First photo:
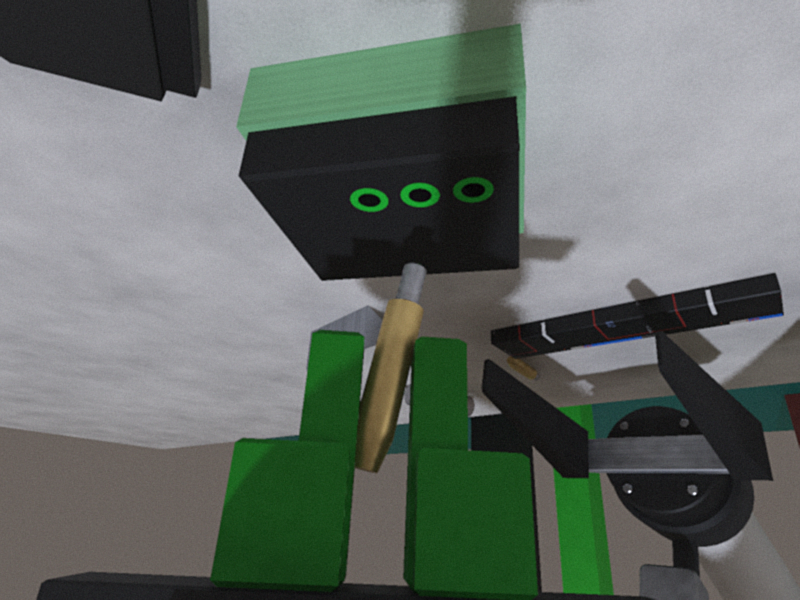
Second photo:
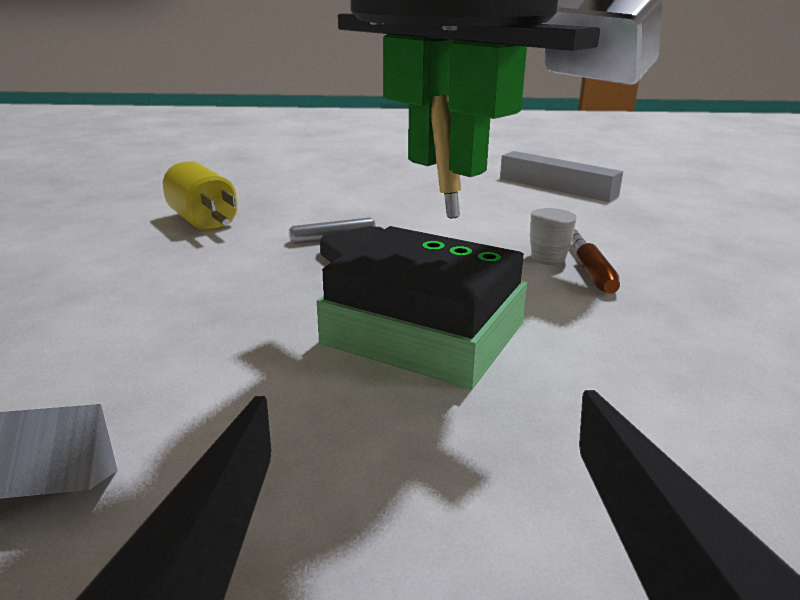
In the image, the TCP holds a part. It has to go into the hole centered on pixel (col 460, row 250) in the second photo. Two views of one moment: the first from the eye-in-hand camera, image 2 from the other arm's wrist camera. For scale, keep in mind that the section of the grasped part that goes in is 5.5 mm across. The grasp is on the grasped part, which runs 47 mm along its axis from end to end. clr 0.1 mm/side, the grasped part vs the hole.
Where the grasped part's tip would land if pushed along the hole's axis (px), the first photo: (418, 209)
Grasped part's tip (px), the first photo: (416, 266)
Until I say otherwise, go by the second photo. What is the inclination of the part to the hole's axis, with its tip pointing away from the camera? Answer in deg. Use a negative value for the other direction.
-6
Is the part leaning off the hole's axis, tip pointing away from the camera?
No
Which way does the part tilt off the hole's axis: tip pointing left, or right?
Right
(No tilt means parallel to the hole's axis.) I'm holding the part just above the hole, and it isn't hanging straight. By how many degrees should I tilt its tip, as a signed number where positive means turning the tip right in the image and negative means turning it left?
-9°
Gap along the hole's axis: 16.3 mm
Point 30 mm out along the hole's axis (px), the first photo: (416, 308)
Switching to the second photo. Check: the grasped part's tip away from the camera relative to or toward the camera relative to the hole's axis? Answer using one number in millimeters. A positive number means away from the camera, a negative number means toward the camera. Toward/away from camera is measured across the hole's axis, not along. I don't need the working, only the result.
-4.8
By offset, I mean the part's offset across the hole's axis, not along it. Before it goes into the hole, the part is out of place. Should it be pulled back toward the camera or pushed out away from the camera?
Pushed out
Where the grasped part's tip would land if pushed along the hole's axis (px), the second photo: (451, 254)
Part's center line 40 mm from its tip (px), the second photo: (442, 115)
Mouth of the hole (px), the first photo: (420, 195)
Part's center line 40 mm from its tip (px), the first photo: (373, 432)
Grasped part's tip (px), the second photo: (453, 217)
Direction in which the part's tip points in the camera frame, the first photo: [0.23, -0.89, 0.40]
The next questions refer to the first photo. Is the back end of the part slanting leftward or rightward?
It slants leftward.
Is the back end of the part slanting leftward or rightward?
It slants leftward.
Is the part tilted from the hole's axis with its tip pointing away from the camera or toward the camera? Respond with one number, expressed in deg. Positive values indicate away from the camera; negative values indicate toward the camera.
0
